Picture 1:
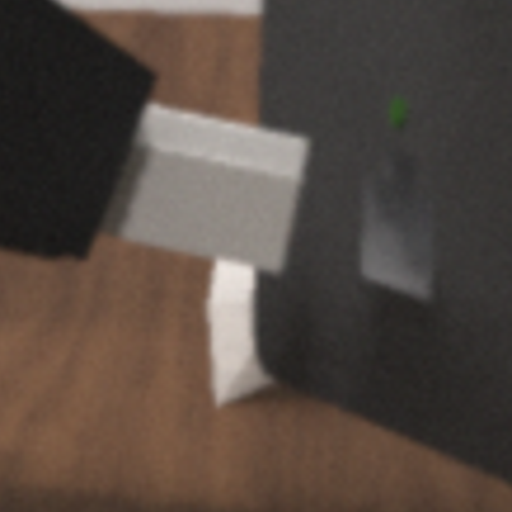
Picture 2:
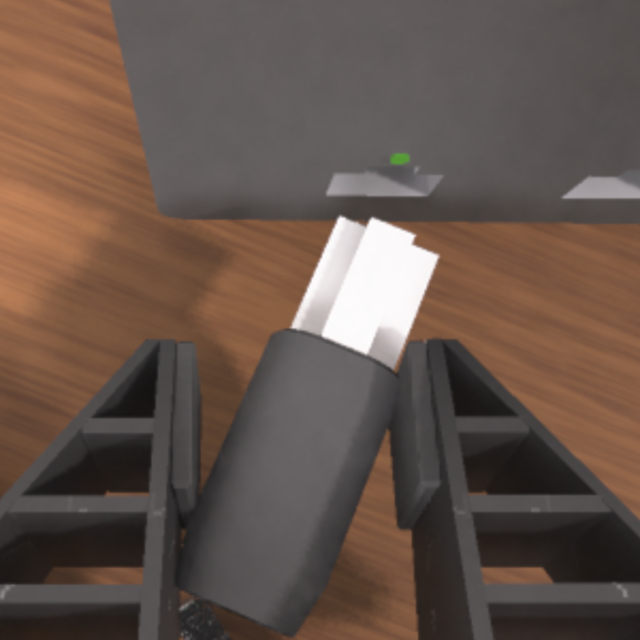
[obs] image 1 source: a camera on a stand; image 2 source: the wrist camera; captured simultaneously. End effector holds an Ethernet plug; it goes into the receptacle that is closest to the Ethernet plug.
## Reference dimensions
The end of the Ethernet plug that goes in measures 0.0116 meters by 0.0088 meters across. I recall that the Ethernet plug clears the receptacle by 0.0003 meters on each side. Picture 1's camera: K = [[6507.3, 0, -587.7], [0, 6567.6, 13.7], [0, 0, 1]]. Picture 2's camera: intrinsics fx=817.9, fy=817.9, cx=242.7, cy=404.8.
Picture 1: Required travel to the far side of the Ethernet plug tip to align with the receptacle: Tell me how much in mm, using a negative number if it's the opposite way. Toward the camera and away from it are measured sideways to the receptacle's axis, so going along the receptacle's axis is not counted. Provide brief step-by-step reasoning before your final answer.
Picture 1: leading end at (293, 220), receptacle at (397, 236)
Picture 2: leading end at (383, 247), receptacle at (383, 185)
Let g be the gap along the axis, d the offset away from picture 1's camera, and s the offset downward in picture 1
s ≈ -1.2 mm
In picture 1 it looks 7.1 mm out along the axis: 0.92 g + 0.39 d = 7.1
In picture 2 it looks 0.0 mm across the axis (right is positive): -1.0 d - 0.05 s = 0.0
Solving: g = 7.7 mm, d = 0.1 mm
So: -0.1

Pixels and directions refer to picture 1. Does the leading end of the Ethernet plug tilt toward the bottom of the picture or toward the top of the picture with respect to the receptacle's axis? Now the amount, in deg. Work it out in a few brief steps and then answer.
Leading end at (293, 220)
10 mm back along its center line: (152, 189)
If it were straight, that would be at (158, 223)
The difference has a component of 34.1 px toward the top of the picture
At about 14.53 px/mm, that's 34.1 / 14.53 = 2.3 mm
Its rear end leans asin(2.3 / 10) = 13° that way, so its leading end points toward the bottom of the picture
So: 13 deg down

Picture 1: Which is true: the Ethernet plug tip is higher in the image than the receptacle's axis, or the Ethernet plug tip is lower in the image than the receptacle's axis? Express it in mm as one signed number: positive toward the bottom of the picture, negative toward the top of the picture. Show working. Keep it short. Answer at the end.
Leading end at (293, 220), receptacle at (397, 236)
Gap along the axis ≈ 7.7 mm
Pushed straight in, it lands at (396, 218)
Its miss has a component of 17.2 px toward the top of the picture
Scale that way ≈ 14.45 px/mm
Offset = 17.2 / 14.45 = 1.2 mm
So: -1.2

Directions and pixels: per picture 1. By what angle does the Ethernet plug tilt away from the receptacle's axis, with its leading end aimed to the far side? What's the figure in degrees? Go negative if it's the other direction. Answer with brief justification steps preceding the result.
If it were straight, the Ethernet plug would be seen about 68° from end-on
It's seen about 90° from end-on
Its rear end leans 90 - 68 = 22° to the far side, so its leading end points to the near side
So: -22
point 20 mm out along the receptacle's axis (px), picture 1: (127, 241)
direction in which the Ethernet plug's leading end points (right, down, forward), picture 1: [0.97, 0.21, -0.14]
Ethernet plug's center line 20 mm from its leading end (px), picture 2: (318, 403)
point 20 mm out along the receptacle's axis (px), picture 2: (385, 357)
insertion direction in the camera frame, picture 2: [0.00, -1.00, 0.08]
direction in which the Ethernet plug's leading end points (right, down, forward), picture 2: [0.39, -0.88, 0.26]
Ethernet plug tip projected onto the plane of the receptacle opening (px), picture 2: (382, 181)
